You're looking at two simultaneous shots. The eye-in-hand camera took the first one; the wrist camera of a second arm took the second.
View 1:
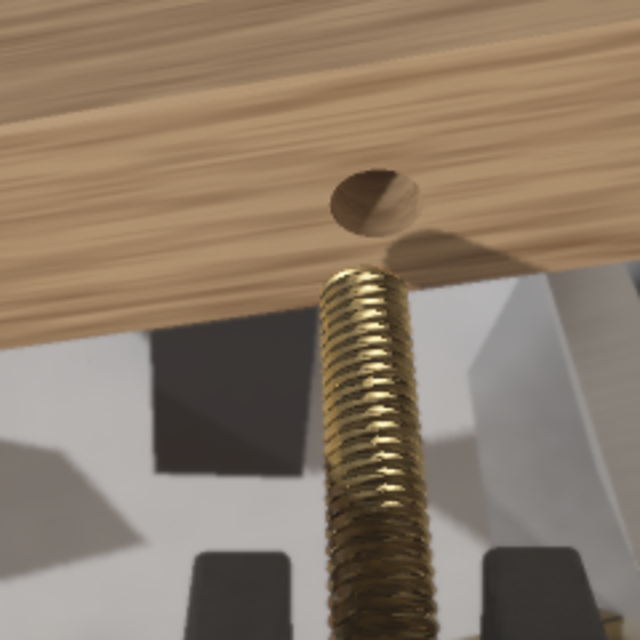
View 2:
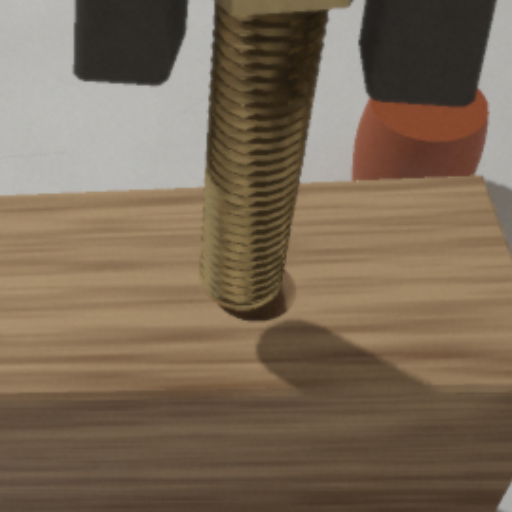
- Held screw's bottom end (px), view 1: (363, 291)
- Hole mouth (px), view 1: (376, 204)
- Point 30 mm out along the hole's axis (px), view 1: (395, 432)
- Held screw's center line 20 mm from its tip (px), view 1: (373, 459)
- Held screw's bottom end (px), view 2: (240, 278)
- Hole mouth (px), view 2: (253, 288)
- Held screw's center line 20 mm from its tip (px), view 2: (252, 168)
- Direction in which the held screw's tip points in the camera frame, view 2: [0.13, 0.58, 0.80]
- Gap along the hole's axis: 8.2 mm
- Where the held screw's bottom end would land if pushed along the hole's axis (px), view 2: (235, 319)
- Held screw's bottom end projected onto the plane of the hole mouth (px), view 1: (360, 237)
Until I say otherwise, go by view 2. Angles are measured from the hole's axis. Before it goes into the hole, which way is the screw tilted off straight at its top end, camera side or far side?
Camera side
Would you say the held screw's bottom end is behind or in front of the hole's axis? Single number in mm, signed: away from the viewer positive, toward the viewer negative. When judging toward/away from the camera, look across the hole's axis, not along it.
-5.3
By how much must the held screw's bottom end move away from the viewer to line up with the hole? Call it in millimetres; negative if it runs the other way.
5.3
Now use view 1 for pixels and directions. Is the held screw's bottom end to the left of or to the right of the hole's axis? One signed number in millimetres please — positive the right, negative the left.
-2.2
